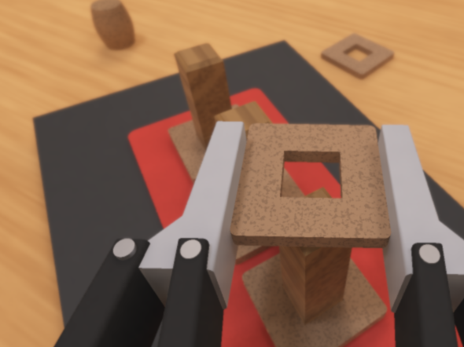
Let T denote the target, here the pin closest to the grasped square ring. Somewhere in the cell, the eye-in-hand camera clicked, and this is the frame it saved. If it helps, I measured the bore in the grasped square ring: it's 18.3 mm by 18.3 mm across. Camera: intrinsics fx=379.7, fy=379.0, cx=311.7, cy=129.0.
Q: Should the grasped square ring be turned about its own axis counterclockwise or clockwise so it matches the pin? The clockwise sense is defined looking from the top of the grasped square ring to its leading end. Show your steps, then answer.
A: Across its leading end, its midline runs from (242, 182) to (380, 185)
Matched to the pin, that would run from (248, 215) to (365, 157)
So it's rolled about 33° clockwise
So: Counterclockwise
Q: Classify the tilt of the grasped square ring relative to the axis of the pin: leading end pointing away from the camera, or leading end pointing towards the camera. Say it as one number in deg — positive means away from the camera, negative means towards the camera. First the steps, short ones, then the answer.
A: If it were straight, the grasped square ring would be seen about 37° from end-on
It's seen about 37° from end-on
Its top leans 37 - 37 = 0°
So: 0
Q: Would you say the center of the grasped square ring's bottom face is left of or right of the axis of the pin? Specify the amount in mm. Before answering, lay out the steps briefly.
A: Leading end at (311, 184), pin at (315, 215)
Gap along the axis ≈ 1.3 mm
Pushed straight on, it lands at (311, 186)
Its miss has a component of 4.5 px left
Scale that way ≈ 3.22 px/mm
Offset = 4.5 / 3.22 = 1.4 mm
So: Left, 1.4 mm
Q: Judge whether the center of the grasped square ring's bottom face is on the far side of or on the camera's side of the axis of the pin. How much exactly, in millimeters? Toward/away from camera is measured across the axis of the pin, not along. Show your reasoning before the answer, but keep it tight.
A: Leading end at (311, 184), pin at (315, 215)
Gap along the axis ≈ 1.3 mm
Pushed straight on, it lands at (311, 186)
Its miss has a component of 28.4 px away from the camera
Scale that way ≈ 2.68 px/mm
Offset = 28.4 / 2.68 = 10.6 mm
So: Far side, 10.6 mm
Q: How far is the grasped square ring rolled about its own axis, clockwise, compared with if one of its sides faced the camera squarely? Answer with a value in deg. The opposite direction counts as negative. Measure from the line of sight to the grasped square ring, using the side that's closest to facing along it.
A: 0
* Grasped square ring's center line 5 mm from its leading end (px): (311, 174)
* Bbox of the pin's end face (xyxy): [284, 189, 346, 243]
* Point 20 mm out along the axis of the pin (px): (316, 173)
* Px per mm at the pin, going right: 3.3
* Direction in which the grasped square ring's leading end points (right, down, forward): [-0.01, 0.71, 0.70]
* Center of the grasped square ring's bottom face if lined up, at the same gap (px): (315, 212)
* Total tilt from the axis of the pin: 0°
